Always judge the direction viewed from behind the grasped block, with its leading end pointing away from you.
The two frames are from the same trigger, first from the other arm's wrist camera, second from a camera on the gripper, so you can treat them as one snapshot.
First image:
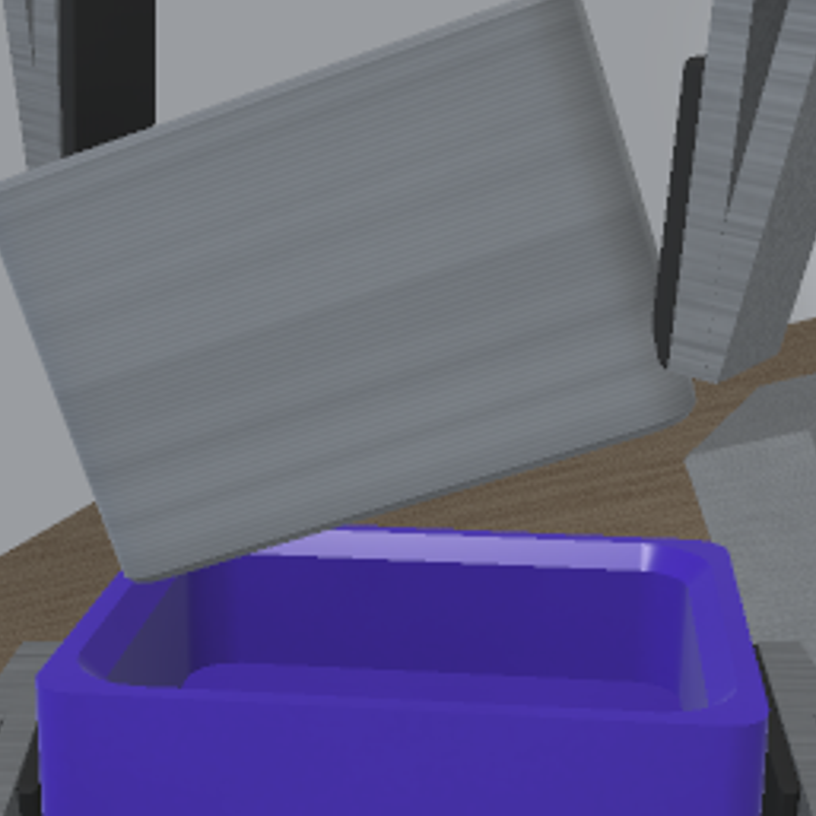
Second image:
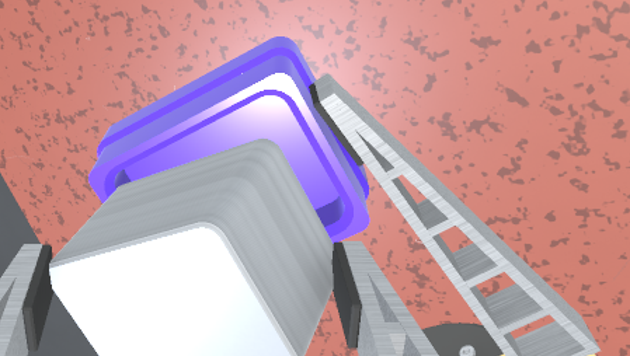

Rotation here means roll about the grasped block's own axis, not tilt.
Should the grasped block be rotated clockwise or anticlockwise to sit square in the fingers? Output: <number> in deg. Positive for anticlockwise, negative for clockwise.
-31

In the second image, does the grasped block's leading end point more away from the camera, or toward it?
away
